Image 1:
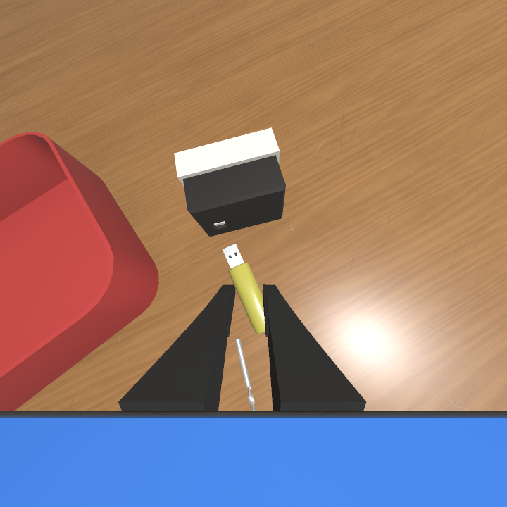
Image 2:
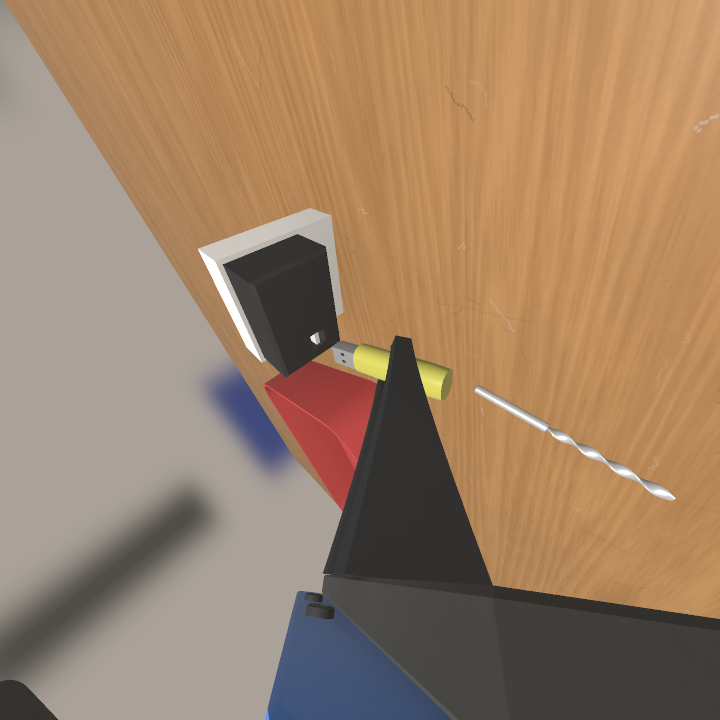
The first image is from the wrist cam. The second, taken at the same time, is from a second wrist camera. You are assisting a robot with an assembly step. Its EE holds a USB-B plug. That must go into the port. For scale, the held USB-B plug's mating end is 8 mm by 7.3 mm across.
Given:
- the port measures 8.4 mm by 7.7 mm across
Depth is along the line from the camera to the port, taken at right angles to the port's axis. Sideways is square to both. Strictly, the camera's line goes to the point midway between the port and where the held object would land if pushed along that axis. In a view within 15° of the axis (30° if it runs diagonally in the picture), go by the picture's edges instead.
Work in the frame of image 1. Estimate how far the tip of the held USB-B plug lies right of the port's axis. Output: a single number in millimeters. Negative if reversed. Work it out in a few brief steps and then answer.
Leading end at [229, 247], port at [220, 225]
Gap along the axis ≈ 14.8 mm
Pushed straight in, it lands at [224, 224]
Its miss has a component of 4.5 px right
Scale that way ≈ 1.7 px/mm
Offset = 4.5 / 1.7 = 2.6 mm
Answer: 2.6

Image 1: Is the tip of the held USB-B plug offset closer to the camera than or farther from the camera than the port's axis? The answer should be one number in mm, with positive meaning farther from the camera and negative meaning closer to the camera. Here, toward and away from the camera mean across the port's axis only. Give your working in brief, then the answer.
Image 1: leading end at [229, 247], port at [220, 225]
Image 2: leading end at [338, 350], port at [318, 339]
Let g be the gap along the axis, d the offset away from image 1's camera, and s the offset to the right in image 1
s ≈ 2.6 mm
In image 1 it looks 13.0 mm out along the axis: 0.89 g + 0.46 d - 0.01 s = 13.0
In image 2 it looks -1.4 mm across the axis (down is positive): -0.78 d - 0.62 s = -1.4
Solving: g = 14.8 mm, d = -0.3 mm
Answer: -0.3

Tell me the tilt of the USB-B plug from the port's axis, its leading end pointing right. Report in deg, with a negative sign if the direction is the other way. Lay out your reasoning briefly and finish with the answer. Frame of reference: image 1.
Leading end at [229, 247]
30 mm back along its center line: [250, 296]
If it were straight, that would be at [240, 299]
The difference has a component of 11.6 px right
At about 1.87 px/mm, that's 11.6 / 1.87 = 6.2 mm
Its rear end leans asin(6.2 / 30) = 12° that way, so its leading end points left
Answer: -12

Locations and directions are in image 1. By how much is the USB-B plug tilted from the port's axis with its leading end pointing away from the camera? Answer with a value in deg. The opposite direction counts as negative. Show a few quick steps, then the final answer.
If it were straight, the USB-B plug would be seen about 69° from end-on
It's seen about 78° from end-on
Its rear end leans 78 - 69 = 9° farther from the camera, so its leading end points closer to the camera
Answer: -9

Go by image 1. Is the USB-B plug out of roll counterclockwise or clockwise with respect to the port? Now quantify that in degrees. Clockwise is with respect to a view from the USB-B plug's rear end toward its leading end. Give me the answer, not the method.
Clockwise, 5°
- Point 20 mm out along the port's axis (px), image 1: [226, 256]
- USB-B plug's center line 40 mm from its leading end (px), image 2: [423, 377]
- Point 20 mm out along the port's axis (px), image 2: [347, 360]
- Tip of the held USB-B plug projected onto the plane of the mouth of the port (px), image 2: [317, 334]

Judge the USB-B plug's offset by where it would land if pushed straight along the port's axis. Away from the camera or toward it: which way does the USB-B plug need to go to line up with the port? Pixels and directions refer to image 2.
away

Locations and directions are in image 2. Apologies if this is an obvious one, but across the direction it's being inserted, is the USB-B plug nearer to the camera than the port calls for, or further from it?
nearer
